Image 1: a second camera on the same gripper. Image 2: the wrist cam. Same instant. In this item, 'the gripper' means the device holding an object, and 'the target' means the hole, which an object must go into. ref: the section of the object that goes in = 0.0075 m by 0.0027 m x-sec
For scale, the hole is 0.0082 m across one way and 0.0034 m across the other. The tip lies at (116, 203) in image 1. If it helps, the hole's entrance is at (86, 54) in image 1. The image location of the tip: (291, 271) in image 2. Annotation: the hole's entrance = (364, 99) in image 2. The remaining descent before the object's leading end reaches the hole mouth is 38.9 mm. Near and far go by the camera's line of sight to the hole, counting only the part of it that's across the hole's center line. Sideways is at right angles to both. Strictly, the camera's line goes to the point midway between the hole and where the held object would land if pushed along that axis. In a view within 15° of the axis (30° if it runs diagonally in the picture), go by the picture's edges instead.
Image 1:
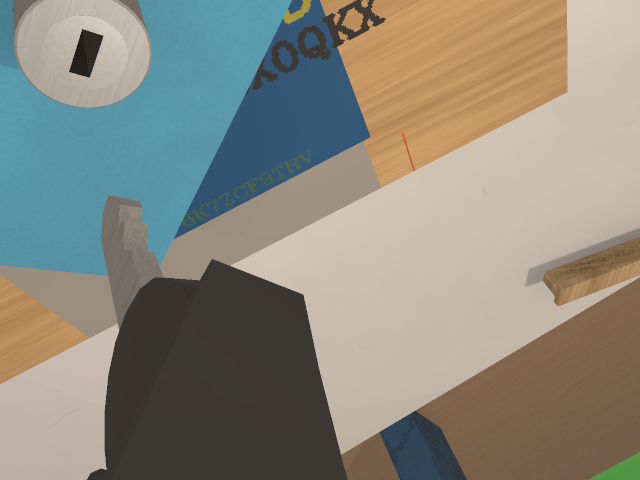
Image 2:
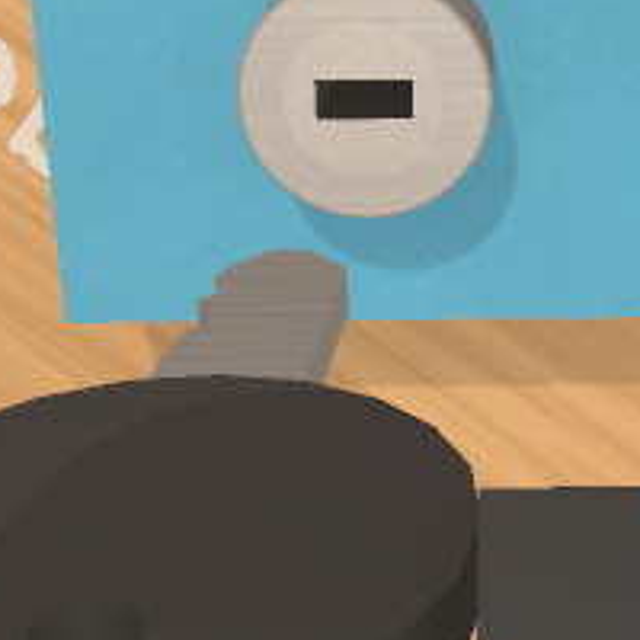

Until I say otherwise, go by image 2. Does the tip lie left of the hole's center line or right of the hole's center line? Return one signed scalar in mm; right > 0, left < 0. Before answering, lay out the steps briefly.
Tip at (291, 271), hole at (364, 99)
Gap along the axis ≈ 38.9 mm
Pushed straight in, it lands at (356, 93)
Its miss has a component of 9.5 px left
Scale that way ≈ 11.98 px/mm
Offset = 9.5 / 11.98 = 0.8 mm
Answer: -0.8
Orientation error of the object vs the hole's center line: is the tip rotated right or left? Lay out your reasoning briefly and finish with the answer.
Tip at (291, 271)
30 mm back along its center line: (159, 542)
If it were straight, that would be at (185, 562)
The difference has a component of 31.4 px left
At about 25.51 px/mm, that's 31.4 / 25.51 = 1.2 mm
Its rear end leans asin(1.2 / 30) = 2° that way, so its tip points right
Answer: Right
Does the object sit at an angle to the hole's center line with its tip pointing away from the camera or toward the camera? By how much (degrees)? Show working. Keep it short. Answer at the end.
If it were straight, the object would be seen about 24° from end-on
It's seen about 23° from end-on
Its rear end leans 24 - 23 = 1° toward the camera, so its tip points away from the camera
Answer: Away, 1 deg
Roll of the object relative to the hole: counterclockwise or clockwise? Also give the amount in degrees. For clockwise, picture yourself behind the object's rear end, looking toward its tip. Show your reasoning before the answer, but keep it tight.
Across its tip, its midline runs from (272, 271) to (310, 271)
Matched to the hole, that would run from (272, 271) to (310, 271)
So it's rolled about 0°
Answer: 0 deg
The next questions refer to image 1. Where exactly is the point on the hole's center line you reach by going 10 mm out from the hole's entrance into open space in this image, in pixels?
(91, 85)
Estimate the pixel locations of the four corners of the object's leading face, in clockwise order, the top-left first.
(108, 195), (130, 198), (124, 212), (103, 209)
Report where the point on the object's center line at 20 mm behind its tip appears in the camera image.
(146, 324)
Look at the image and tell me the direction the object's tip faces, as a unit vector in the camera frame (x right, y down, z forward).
[-0.37, -0.68, 0.64]
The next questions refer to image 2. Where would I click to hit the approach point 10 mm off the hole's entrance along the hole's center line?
(352, 134)
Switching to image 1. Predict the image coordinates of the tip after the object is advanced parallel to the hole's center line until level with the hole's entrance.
(90, 51)
